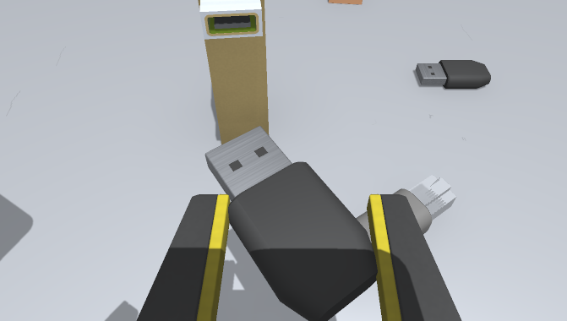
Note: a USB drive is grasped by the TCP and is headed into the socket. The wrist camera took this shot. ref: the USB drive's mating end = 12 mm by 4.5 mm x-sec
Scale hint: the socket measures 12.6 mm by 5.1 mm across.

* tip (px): [234, 145]
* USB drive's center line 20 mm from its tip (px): [293, 224]
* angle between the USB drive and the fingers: 36 degrees
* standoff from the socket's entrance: 42 mm
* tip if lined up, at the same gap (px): [238, 145]
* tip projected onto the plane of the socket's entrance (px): [229, 24]
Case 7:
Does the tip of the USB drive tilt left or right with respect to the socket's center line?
left
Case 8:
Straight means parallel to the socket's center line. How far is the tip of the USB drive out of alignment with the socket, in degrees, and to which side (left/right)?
27 degrees, left
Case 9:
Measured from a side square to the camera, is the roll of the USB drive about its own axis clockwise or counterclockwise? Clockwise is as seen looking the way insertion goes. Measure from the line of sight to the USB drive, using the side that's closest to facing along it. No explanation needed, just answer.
clockwise
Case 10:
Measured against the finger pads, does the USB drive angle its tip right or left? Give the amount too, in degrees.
35 degrees left
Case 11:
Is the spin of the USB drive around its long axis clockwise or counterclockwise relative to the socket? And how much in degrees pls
2 degrees counterclockwise
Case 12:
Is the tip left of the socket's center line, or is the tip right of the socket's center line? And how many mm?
1 mm left
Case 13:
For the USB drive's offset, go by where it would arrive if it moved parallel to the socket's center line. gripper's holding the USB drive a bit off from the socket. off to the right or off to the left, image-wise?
to the left
